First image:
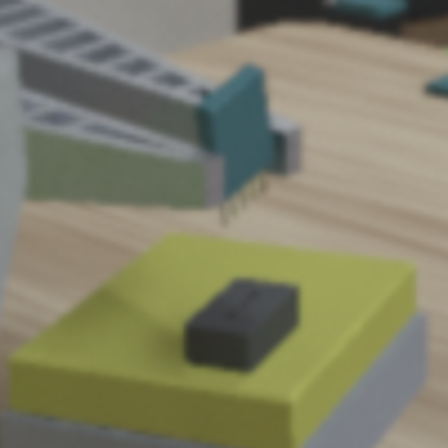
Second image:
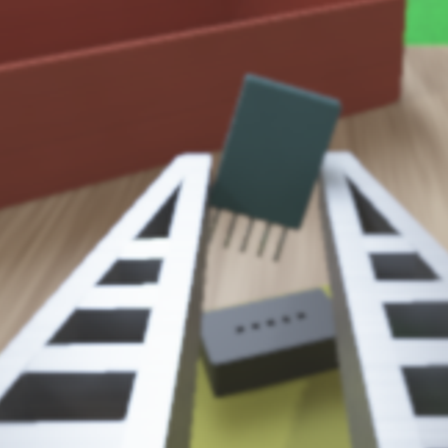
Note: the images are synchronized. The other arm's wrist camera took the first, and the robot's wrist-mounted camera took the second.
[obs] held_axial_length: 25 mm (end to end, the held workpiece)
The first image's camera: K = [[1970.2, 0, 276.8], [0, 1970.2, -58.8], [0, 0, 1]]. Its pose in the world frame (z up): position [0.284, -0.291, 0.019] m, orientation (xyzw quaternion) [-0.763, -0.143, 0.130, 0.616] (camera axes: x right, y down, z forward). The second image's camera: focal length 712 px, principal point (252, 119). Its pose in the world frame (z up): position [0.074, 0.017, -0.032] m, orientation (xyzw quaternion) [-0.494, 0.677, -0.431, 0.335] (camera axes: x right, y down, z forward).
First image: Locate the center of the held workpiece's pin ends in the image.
(244, 207)
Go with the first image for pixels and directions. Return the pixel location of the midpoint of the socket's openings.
(242, 304)
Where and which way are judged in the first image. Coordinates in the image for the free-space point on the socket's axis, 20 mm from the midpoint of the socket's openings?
(239, 189)
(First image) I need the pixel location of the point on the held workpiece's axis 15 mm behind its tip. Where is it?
(235, 136)
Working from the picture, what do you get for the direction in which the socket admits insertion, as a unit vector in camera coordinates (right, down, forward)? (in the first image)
[0.02, 0.98, 0.21]
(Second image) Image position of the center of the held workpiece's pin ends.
(242, 251)
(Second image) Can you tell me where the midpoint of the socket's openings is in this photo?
(271, 322)
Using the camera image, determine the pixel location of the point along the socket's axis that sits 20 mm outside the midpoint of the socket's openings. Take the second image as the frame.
(268, 214)
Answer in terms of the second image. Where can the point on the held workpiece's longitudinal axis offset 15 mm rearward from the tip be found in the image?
(272, 157)
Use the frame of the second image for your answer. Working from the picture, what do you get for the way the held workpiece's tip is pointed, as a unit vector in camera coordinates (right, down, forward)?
[-0.29, 0.93, 0.23]
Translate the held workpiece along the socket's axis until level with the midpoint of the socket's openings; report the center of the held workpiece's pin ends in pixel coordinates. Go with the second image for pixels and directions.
(245, 333)
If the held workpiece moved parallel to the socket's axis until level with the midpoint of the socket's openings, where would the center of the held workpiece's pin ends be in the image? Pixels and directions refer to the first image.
(247, 293)
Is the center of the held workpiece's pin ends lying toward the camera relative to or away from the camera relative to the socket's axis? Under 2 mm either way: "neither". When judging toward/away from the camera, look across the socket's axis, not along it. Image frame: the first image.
away
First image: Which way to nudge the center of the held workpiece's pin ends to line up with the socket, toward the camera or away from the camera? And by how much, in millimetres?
5 mm toward
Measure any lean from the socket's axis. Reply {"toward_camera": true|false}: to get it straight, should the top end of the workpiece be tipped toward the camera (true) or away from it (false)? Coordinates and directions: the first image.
{"toward_camera": false}
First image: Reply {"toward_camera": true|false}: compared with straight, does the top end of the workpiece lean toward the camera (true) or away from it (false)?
{"toward_camera": true}
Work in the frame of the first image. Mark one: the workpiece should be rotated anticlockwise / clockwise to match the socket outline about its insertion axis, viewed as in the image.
anticlockwise
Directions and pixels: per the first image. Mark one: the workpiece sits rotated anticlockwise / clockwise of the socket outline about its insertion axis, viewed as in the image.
clockwise
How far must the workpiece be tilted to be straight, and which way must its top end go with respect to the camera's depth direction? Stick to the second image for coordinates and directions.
10 degrees, top end toward the camera
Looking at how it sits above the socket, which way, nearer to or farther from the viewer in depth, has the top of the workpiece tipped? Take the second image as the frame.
Away from the viewer
